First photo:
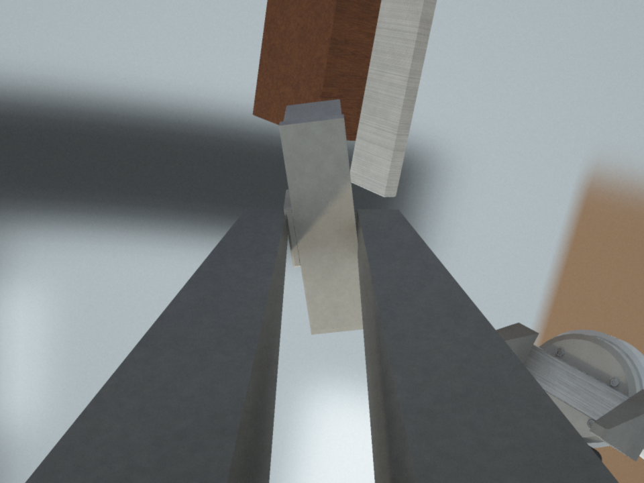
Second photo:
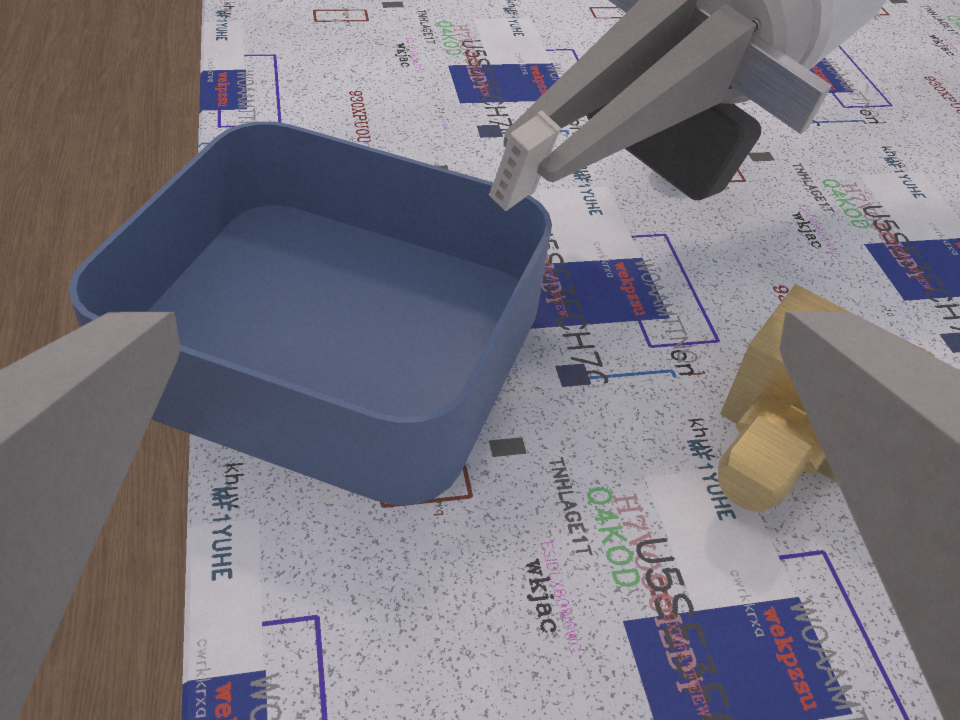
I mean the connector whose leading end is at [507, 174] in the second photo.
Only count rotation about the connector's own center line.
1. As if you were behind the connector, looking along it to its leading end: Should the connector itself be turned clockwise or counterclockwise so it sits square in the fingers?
clockwise

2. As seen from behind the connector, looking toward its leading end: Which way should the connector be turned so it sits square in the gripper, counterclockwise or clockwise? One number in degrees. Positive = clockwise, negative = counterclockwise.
7

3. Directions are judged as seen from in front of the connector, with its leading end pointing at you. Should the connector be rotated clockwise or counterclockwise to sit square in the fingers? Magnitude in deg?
7° counterclockwise

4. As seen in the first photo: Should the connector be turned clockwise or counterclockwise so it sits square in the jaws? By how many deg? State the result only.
7° clockwise
